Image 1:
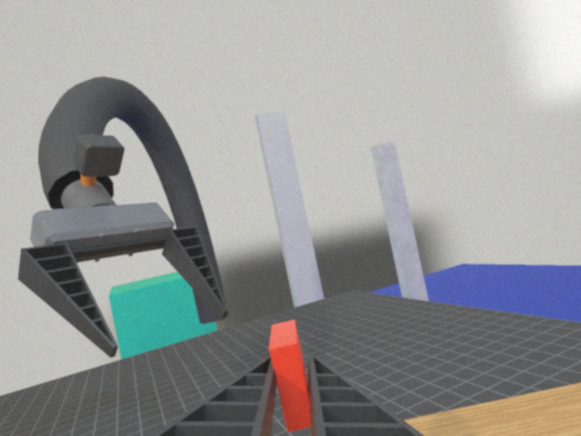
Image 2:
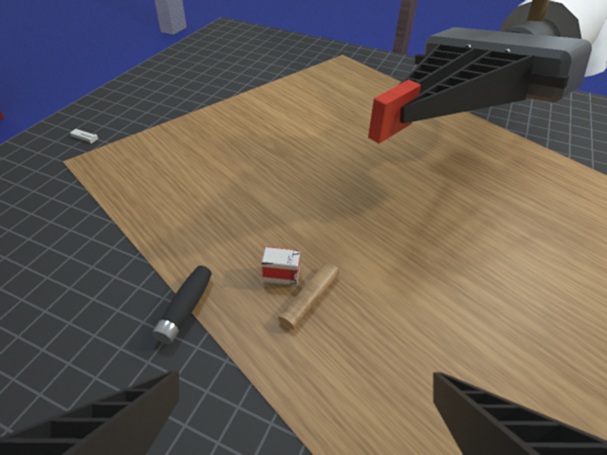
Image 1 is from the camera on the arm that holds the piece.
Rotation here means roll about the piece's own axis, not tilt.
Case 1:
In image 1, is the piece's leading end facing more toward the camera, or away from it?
away
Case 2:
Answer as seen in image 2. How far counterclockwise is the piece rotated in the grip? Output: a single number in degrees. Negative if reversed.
-13
